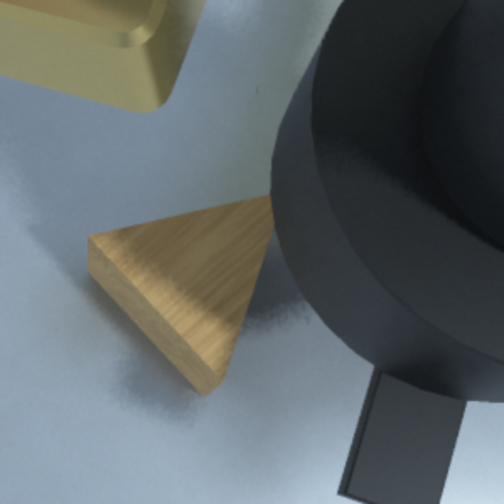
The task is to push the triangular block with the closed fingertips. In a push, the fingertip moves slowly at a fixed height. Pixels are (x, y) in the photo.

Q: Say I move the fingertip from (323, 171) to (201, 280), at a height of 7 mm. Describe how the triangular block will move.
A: It slides along with almost no turn.
